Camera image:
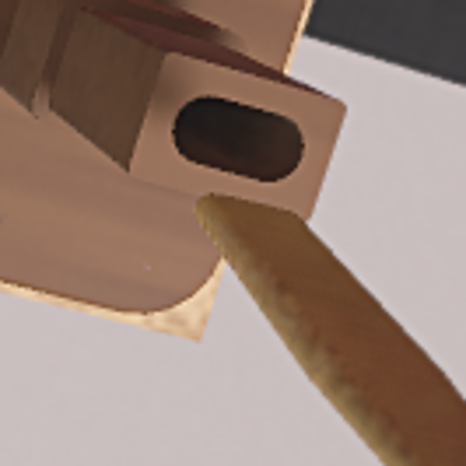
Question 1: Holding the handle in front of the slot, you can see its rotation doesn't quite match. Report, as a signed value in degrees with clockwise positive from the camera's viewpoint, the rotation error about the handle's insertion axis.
-3 degrees

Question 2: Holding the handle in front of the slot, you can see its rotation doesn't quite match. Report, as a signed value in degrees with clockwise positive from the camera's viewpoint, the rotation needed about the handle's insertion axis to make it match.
+3 degrees

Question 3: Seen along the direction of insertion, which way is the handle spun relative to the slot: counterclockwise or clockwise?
It's spun counterclockwise.

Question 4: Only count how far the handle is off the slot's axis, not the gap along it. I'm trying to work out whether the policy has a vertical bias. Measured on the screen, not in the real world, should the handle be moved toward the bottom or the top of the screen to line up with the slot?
Top

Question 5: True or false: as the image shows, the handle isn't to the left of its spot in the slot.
False

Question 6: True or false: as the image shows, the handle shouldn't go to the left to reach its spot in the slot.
True

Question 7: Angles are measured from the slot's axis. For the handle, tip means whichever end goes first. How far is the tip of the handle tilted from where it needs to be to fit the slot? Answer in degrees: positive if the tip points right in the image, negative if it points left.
+8°

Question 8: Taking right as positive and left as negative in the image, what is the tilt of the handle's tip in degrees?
8°

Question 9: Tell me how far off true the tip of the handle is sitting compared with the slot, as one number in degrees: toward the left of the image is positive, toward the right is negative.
-8°
